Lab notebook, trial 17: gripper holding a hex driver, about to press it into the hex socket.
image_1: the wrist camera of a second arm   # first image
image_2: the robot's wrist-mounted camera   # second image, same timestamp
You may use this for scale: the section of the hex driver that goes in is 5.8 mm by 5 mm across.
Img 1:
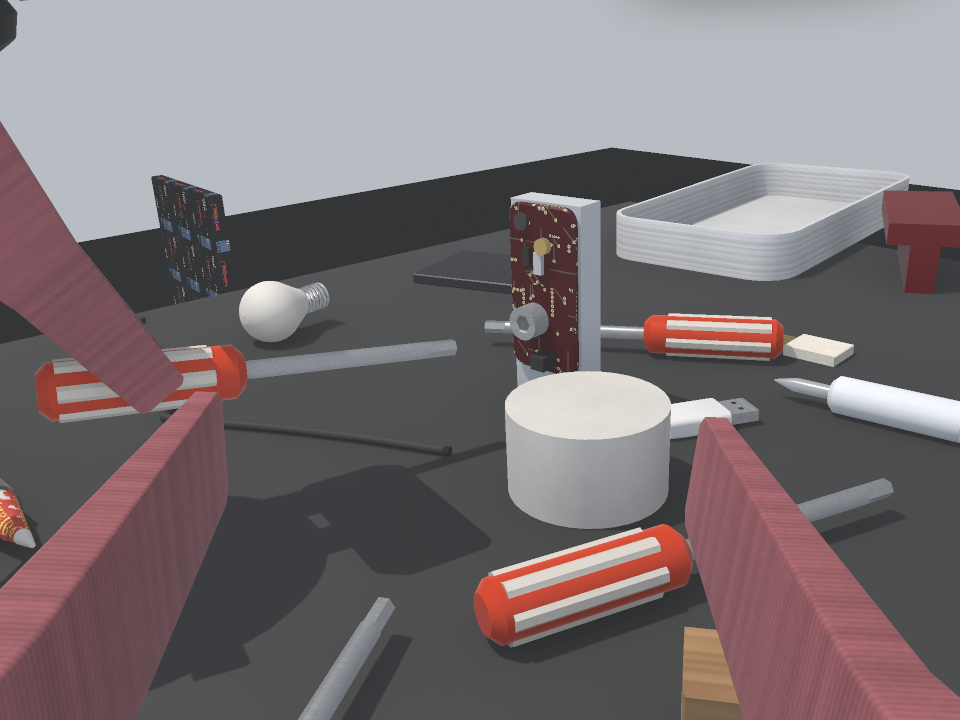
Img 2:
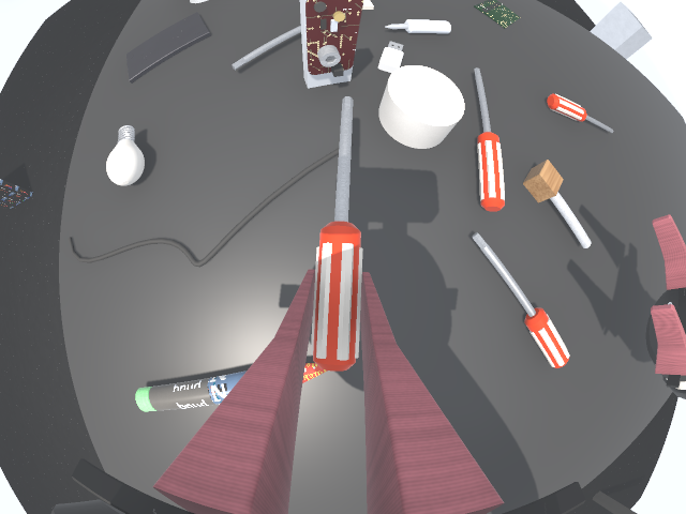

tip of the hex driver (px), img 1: (454, 347)
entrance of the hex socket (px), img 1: (522, 324)
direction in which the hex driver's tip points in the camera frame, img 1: [0.89, -0.11, 0.45]
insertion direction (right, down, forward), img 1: [0.69, -0.30, 0.66]
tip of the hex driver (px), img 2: (347, 99)
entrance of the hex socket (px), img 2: (330, 59)
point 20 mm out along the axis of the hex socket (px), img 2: (339, 81)
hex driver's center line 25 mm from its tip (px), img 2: (345, 133)
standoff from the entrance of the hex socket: 36 mm
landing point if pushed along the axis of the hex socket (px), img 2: (330, 57)
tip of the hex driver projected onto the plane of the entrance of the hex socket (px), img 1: (521, 319)
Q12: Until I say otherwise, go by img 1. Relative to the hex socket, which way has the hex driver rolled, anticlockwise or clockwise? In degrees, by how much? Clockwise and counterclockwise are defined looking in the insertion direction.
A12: 2° anticlockwise
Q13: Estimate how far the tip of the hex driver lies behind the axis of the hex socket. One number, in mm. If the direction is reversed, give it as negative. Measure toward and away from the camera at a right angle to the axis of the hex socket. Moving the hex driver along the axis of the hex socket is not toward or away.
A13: -1
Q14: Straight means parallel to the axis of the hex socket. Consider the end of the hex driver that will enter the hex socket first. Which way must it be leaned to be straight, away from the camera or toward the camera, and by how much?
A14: Away from the camera, 15°
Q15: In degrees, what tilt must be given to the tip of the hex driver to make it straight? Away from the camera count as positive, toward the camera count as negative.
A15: +15°
